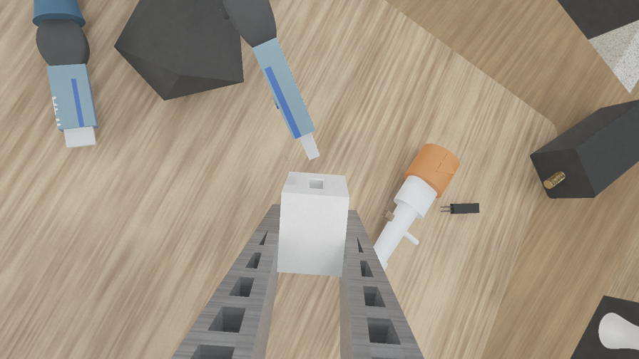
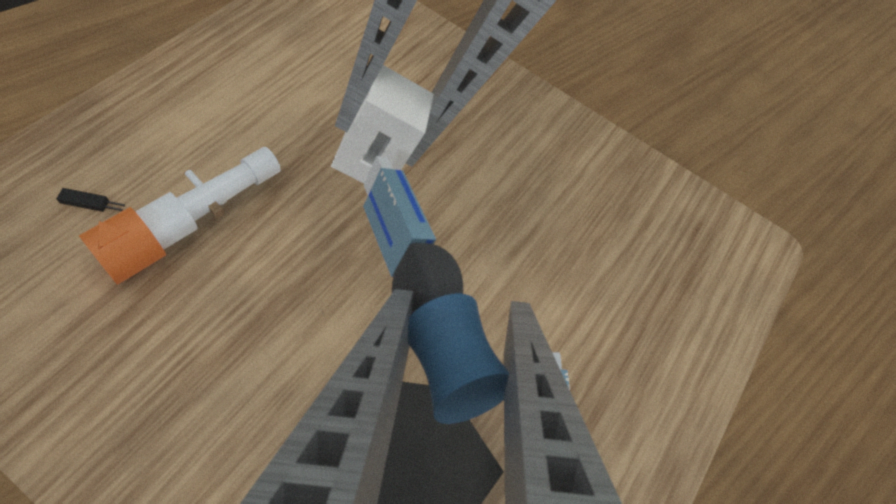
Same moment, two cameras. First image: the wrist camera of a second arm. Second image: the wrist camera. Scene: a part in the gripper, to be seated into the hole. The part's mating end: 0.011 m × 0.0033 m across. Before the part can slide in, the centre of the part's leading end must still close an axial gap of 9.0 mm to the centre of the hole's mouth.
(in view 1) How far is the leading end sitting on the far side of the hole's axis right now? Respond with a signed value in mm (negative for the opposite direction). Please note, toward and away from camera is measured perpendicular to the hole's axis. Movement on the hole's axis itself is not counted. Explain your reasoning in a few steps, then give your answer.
View 1: leading end at (313, 153), hole at (316, 183)
View 2: leading end at (374, 170), hole at (376, 150)
Let g be the gap along the axis, d the offset away from view 1's camera, and s the offset to the right in view 1
s ≈ -1.5 mm
In view 1 it looks 8.8 mm out along the axis: 0.97 g + 0.25 d = 8.8
In view 2 it looks 5.7 mm out along the axis: 0.57 g + 0.81 d - 0.14 s = 5.7
Solving: g = 8.9 mm, d = 0.5 mm
Final answer: 0.5
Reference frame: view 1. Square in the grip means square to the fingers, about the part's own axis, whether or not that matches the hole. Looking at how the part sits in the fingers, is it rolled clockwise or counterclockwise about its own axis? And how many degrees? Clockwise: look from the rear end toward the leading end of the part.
clockwise, 25°
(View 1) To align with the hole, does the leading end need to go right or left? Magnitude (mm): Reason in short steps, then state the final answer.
Leading end at (313, 153), hole at (316, 183)
Gap along the axis ≈ 9.0 mm
Pushed straight in, it lands at (311, 182)
Its miss has a component of 5.0 px left
Scale that way ≈ 3.26 px/mm
Offset = 5.0 / 3.26 = 1.5 mm
Final answer: right, 1.5 mm
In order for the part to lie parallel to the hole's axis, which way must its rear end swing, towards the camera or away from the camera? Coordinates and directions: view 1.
away
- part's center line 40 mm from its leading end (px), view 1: (256, 23)
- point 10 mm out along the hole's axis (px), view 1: (318, 151)
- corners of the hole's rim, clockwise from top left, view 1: (310, 178), (323, 179), (323, 188), (308, 187)
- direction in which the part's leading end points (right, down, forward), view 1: [0.39, 0.87, 0.30]
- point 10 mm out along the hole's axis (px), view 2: (370, 169)
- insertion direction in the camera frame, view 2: [0.09, -0.67, 0.74]
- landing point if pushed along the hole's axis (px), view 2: (380, 153)
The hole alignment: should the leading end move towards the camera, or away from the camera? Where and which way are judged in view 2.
towards
